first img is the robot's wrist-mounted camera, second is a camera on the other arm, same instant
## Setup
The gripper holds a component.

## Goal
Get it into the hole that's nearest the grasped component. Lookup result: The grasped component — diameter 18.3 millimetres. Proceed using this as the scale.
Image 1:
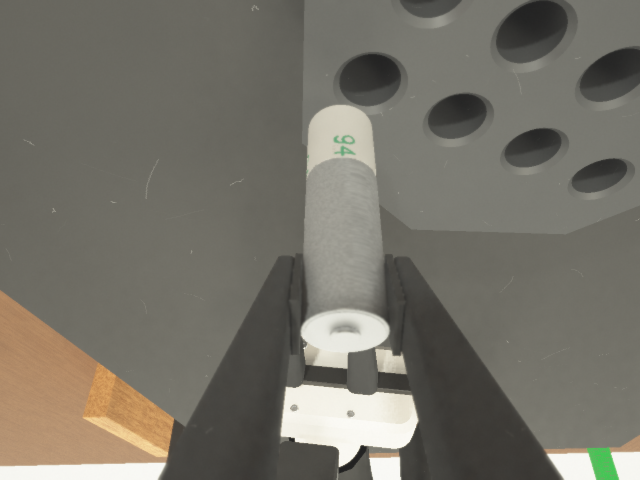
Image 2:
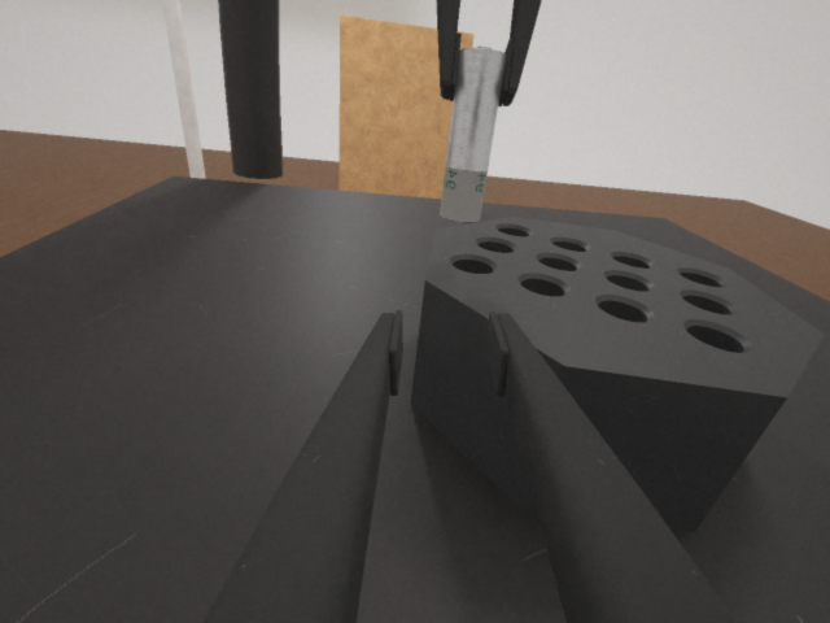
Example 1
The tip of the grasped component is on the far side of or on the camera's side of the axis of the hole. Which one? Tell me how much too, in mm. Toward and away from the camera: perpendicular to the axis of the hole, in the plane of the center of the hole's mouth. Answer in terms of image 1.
Camera's side, 1.3 mm
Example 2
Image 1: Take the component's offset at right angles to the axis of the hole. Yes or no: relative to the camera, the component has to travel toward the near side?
No
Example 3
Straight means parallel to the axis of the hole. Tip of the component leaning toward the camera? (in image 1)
No
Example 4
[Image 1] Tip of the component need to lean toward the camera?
Yes
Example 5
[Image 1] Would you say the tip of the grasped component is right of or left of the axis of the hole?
Left
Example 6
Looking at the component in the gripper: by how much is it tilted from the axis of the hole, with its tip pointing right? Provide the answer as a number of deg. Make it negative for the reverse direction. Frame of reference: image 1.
0
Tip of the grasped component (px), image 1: (340, 130)
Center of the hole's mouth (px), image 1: (370, 85)
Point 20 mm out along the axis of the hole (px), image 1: (374, 128)
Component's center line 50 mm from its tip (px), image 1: (343, 273)
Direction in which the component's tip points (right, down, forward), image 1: [0.01, -0.78, 0.63]
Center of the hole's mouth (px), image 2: (473, 263)
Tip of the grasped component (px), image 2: (459, 217)
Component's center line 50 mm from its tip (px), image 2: (477, 94)
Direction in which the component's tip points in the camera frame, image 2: [-0.11, 0.90, 0.41]
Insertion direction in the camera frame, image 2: [-0.11, 0.88, 0.47]
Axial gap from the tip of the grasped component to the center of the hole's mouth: 21.2 mm
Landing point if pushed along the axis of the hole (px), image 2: (453, 260)
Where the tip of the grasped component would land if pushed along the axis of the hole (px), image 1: (338, 84)
